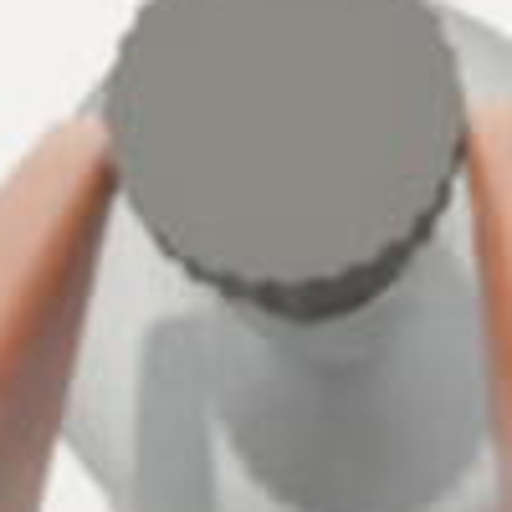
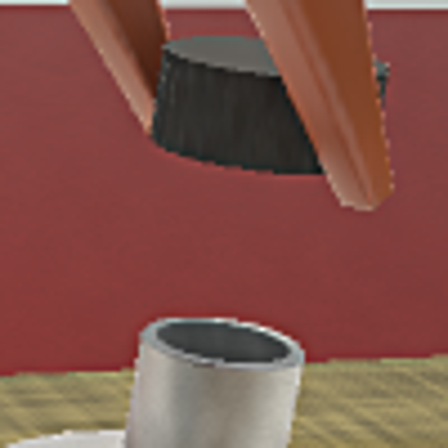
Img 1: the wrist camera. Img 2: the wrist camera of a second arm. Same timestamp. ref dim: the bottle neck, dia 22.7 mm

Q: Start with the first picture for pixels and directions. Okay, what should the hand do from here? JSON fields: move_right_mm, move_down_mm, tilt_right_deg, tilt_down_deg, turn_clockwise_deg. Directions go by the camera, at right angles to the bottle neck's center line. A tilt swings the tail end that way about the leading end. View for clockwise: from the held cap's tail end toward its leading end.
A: {"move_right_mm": 0.0, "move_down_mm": 0.0, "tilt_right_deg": 0, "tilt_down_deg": 0, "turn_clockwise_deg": 0}
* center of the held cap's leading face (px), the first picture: (291, 142)
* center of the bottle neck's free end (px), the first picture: (309, 212)
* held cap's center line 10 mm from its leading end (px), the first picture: (284, 111)
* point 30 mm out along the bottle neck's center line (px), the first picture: (290, 136)
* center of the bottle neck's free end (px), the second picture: (223, 341)
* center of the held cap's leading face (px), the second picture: (258, 148)
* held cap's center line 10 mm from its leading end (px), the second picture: (271, 75)
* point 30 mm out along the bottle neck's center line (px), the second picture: (260, 133)
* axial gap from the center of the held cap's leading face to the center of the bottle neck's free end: 28.0 mm
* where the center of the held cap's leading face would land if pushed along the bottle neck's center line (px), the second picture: (223, 341)
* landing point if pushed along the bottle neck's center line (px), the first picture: (309, 212)
